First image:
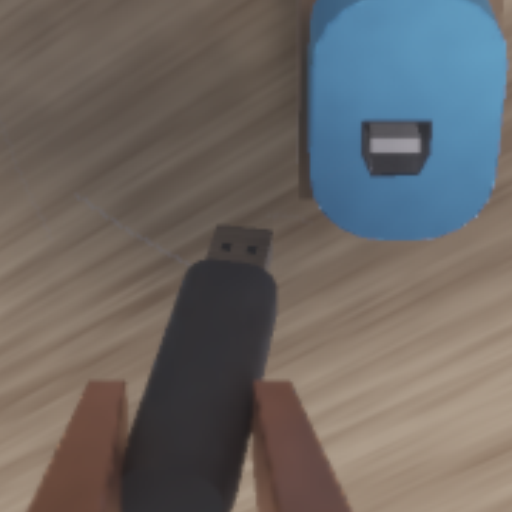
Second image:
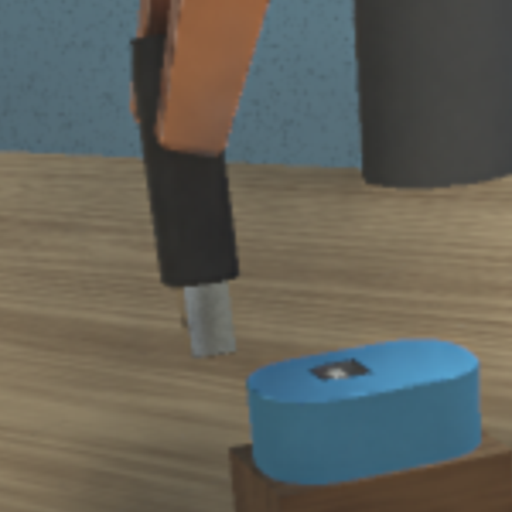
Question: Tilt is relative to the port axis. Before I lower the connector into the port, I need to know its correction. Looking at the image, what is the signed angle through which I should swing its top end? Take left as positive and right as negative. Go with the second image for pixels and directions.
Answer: -2°
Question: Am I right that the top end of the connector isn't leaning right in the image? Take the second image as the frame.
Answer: Yes
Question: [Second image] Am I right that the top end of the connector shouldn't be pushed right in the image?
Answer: No
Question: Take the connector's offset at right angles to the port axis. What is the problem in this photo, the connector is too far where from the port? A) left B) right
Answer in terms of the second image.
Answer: A
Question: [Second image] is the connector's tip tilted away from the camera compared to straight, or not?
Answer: no
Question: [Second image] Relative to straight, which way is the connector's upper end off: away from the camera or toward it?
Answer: Its upper end is off away from the camera.
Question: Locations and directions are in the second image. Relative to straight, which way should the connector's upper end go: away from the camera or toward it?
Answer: Its upper end should go toward the camera.
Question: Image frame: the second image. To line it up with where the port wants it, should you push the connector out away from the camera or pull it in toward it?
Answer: Pull in
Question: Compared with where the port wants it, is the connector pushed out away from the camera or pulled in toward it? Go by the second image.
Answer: Pushed out
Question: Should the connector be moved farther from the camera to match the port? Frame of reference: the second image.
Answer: No
